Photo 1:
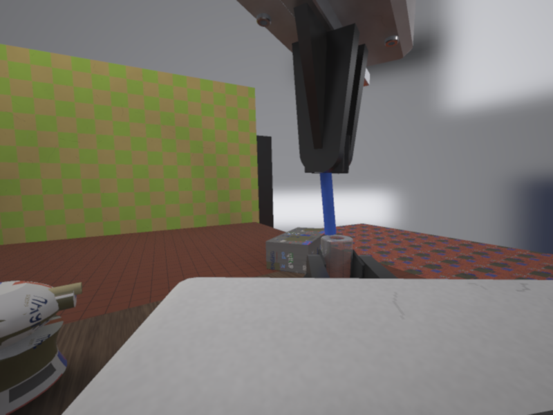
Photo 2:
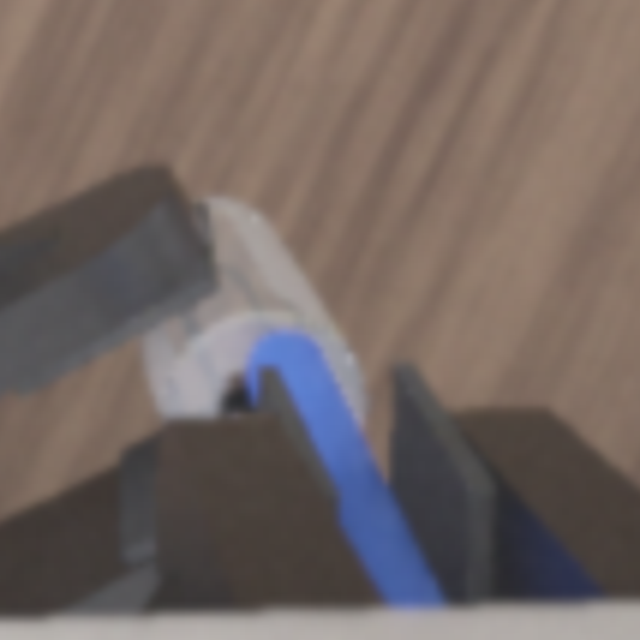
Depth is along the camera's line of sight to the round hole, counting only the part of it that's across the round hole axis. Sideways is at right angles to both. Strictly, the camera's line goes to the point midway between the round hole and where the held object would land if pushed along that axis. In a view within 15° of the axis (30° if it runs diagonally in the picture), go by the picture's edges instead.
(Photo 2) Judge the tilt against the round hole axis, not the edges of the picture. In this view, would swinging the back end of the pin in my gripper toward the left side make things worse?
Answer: Yes
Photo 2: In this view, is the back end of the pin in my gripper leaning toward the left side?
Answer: Yes
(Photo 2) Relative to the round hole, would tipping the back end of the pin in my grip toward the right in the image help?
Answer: Yes
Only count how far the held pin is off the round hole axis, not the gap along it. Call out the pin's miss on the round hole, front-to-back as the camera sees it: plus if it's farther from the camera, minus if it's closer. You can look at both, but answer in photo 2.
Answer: -2 mm
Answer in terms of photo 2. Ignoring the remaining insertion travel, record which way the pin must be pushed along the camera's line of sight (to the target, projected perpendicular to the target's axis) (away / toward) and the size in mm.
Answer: Away, 2 mm
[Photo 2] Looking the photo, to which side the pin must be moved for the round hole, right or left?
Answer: Left
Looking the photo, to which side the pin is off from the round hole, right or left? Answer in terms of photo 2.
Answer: Right
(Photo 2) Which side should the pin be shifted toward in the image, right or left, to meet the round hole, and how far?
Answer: Left, 2 mm
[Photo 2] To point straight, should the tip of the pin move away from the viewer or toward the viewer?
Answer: toward
